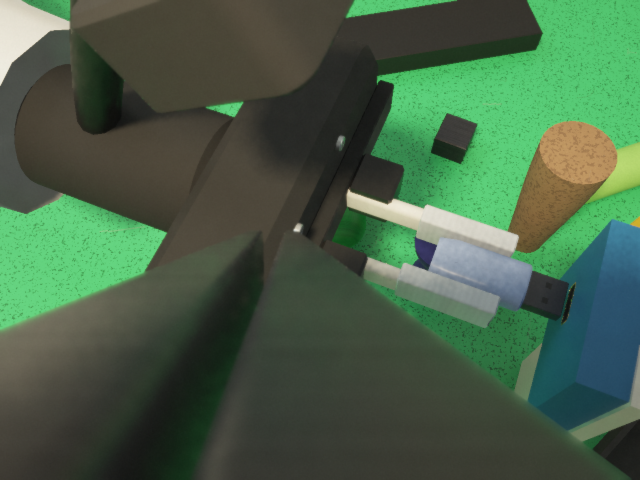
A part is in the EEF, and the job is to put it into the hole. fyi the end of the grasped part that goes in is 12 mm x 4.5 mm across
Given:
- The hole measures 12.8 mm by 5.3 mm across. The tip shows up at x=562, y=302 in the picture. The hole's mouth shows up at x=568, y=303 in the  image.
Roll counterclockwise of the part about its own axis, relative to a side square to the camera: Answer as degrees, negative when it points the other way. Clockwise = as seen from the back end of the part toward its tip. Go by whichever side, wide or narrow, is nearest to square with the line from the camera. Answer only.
+26
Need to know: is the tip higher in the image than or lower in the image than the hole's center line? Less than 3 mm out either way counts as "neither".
neither
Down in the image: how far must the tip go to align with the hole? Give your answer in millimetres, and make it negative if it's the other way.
-0.1
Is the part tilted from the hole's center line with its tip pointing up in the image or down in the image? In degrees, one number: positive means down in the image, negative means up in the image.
0
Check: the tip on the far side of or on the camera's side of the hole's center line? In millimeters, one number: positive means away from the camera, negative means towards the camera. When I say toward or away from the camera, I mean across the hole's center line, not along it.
+0.2
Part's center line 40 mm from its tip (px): x=439, y=258
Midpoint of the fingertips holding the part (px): x=502, y=282
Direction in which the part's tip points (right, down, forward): [0.92, 0.33, -0.19]
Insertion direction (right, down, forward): [0.92, 0.33, -0.19]
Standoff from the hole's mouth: 1.7 mm
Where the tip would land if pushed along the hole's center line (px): x=568, y=304
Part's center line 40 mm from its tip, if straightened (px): x=439, y=258
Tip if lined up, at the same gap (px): x=563, y=301
